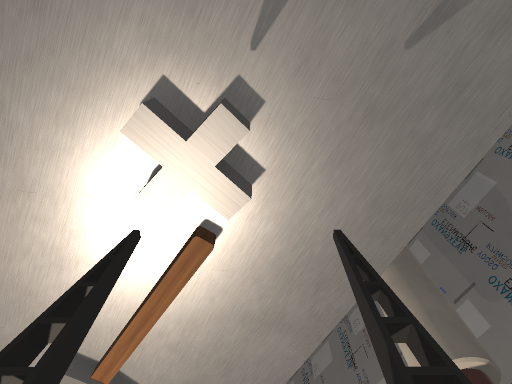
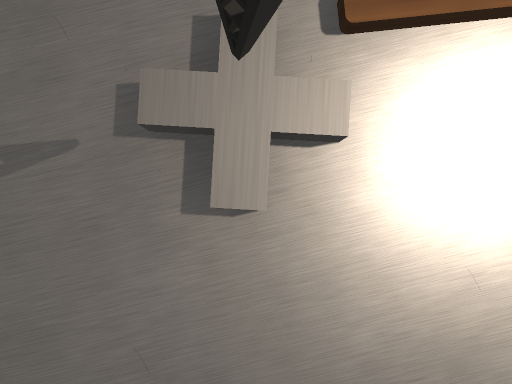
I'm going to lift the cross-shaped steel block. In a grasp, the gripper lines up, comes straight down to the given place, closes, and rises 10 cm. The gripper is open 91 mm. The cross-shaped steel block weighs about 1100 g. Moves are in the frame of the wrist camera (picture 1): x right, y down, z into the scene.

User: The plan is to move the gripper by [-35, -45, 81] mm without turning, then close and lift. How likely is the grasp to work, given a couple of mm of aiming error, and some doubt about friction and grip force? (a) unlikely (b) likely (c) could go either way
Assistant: a

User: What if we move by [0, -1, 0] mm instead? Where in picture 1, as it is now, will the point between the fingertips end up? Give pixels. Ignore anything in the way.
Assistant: [236, 231]

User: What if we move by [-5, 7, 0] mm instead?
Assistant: [226, 247]

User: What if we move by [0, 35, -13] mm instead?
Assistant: [235, 319]

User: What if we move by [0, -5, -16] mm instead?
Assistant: [234, 226]

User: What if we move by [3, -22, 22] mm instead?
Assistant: [245, 188]

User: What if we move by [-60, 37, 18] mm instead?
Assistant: [126, 298]

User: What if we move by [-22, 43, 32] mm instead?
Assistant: [201, 300]

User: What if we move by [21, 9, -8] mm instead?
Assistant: [283, 256]
